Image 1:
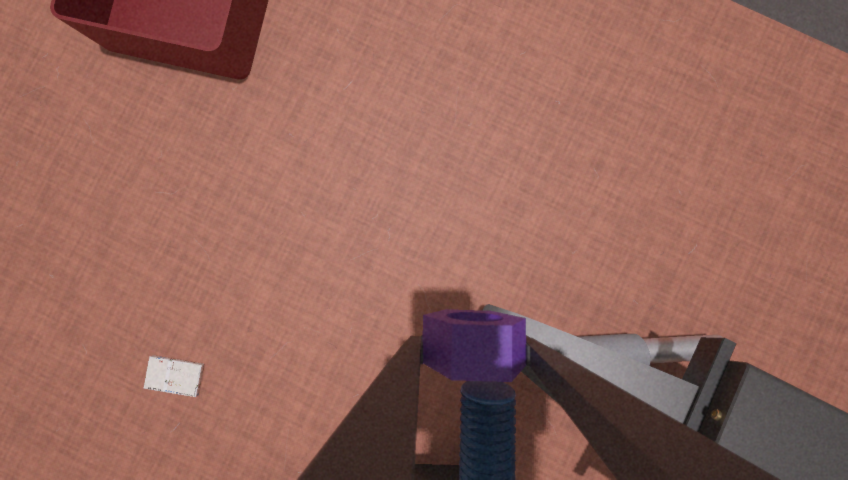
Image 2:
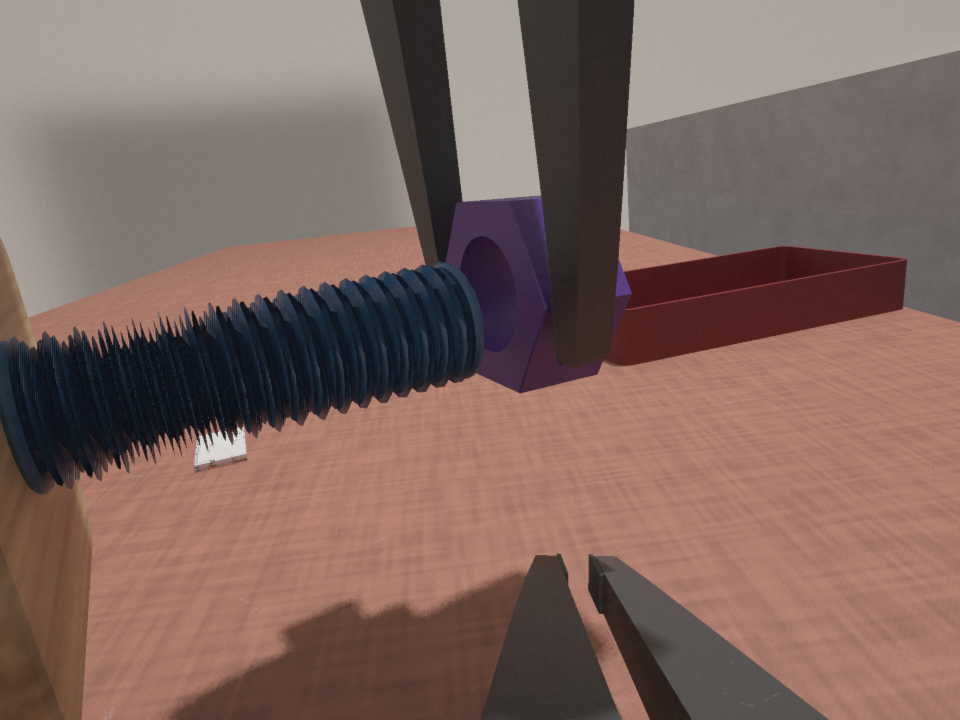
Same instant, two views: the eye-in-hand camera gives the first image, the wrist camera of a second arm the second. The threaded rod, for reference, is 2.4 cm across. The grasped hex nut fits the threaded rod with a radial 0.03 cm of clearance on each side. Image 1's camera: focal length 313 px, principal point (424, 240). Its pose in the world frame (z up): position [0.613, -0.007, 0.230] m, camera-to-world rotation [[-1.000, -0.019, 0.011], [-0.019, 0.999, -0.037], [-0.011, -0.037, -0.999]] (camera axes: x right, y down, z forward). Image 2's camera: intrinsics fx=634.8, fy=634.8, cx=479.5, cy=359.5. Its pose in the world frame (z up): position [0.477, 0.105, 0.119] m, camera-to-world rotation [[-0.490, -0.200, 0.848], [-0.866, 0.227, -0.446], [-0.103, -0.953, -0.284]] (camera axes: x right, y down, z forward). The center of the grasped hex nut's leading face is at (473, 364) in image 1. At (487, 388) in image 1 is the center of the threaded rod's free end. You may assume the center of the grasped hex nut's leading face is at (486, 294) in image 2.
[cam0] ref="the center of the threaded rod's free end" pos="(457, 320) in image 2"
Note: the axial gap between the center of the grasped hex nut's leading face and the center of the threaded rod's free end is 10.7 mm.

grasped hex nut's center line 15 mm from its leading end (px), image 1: (474, 329)
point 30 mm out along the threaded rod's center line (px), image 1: (488, 318)
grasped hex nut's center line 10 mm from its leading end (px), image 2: (525, 288)
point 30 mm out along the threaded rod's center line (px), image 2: (578, 293)
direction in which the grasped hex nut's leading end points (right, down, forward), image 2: [-0.87, 0.18, -0.45]
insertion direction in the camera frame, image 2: [-0.87, 0.23, -0.45]
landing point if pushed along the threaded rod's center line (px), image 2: (441, 304)
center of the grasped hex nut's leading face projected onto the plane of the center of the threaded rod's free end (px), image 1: (473, 390)

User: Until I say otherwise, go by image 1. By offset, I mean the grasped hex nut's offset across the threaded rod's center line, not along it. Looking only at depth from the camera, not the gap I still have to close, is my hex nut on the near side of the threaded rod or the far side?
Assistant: It's on the near side.

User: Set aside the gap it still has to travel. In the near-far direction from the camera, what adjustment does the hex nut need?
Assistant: Move it farther from the camera.

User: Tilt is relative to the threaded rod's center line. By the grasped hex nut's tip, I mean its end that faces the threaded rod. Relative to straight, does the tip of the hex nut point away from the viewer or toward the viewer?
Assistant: toward

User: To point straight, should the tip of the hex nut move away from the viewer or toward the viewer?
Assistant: away

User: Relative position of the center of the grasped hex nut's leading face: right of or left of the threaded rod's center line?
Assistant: left

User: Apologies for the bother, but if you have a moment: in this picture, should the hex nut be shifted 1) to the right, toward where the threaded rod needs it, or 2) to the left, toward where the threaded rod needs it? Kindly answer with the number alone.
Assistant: 1
